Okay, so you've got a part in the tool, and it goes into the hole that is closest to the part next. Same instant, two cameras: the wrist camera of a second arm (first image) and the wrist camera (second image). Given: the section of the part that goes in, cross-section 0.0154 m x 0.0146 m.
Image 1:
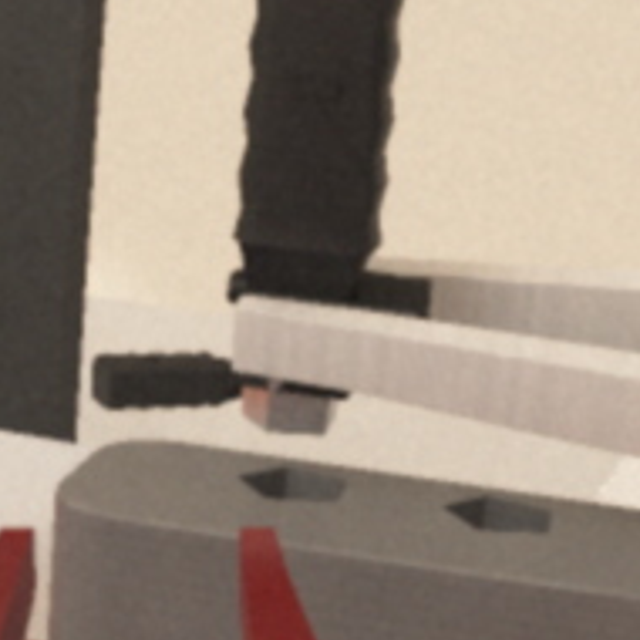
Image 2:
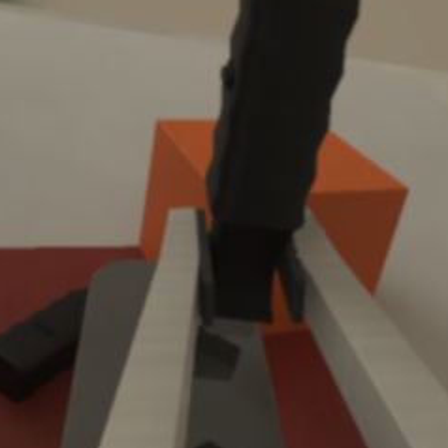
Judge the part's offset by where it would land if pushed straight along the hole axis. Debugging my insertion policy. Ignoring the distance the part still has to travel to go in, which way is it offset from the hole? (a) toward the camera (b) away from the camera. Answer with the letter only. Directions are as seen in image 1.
b

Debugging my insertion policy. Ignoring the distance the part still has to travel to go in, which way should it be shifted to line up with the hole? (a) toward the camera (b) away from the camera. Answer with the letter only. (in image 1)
a

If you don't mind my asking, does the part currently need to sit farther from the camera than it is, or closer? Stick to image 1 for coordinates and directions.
closer

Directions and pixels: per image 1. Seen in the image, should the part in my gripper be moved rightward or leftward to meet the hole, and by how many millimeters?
Rightward, 1.7 mm

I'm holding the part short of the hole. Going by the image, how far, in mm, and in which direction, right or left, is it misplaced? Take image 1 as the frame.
1.7 mm, left
